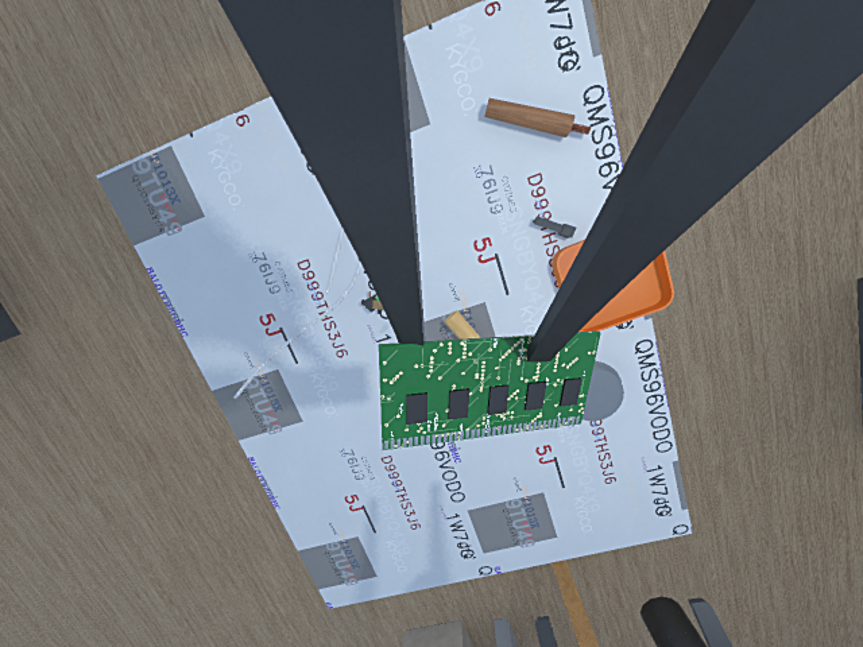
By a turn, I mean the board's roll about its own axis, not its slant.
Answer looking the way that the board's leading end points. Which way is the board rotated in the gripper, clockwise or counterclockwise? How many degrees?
counterclockwise, 14°
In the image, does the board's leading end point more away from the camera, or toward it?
away
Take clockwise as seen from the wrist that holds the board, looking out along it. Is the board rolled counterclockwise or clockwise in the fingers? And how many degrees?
counterclockwise, 14°
